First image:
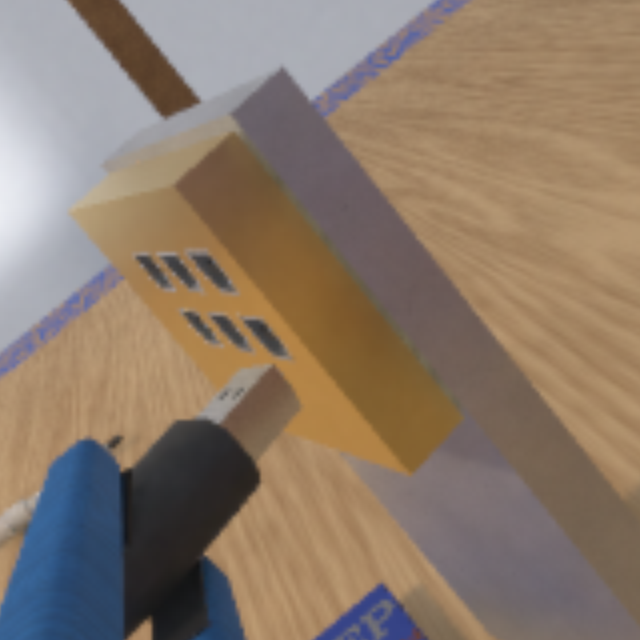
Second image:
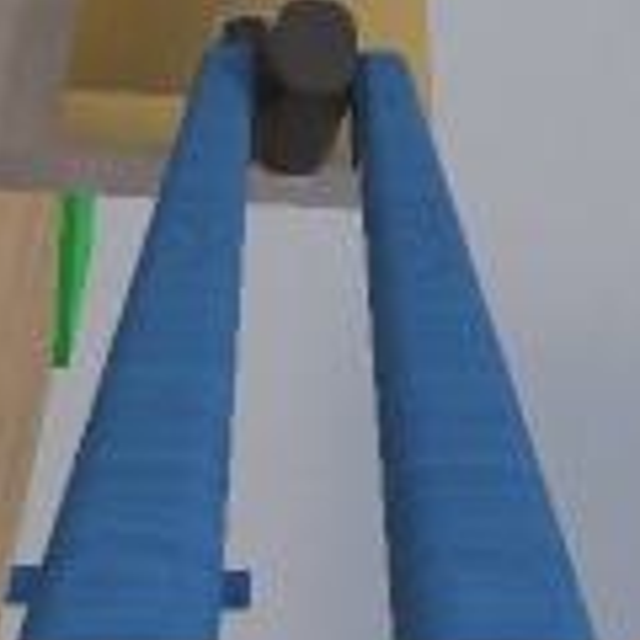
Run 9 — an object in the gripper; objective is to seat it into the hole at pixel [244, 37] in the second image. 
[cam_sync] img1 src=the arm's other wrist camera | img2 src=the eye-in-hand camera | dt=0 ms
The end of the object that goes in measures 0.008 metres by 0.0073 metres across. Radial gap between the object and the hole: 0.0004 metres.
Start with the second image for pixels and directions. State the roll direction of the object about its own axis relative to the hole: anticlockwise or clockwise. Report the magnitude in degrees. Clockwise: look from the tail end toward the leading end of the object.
Hard to tell from this view: probably between 20° clockwise and 13° anticlockwise. I'd look again from closer, or from another side.
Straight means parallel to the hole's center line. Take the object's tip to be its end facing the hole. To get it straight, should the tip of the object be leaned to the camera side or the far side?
Lean it 13° to the camera side.
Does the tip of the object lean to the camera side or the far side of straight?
It leans to the far side, by 13°.
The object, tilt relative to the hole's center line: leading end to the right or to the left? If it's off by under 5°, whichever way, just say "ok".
ok
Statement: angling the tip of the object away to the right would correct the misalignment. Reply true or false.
true
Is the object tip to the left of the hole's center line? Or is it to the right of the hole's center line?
Right
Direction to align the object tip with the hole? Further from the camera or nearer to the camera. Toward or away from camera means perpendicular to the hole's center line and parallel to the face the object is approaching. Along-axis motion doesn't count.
Further
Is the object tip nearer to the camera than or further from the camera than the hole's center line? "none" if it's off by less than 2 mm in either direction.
Nearer
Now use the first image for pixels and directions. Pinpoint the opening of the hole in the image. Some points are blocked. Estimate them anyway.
[266, 337]
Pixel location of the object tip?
[274, 386]
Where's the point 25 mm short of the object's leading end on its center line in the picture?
[150, 527]
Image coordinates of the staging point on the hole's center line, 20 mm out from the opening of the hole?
[182, 422]
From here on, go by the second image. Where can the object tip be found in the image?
[281, 159]
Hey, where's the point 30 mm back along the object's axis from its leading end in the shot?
[307, 72]
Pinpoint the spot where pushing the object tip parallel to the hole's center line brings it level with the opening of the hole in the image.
[273, 210]
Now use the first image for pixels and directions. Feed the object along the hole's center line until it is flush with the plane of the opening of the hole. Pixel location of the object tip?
[340, 319]
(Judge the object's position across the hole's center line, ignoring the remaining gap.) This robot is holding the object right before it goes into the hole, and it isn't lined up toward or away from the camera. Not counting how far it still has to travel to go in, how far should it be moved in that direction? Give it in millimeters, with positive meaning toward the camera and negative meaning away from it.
-32 mm
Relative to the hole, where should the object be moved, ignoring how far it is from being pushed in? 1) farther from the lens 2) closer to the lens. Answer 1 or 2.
1
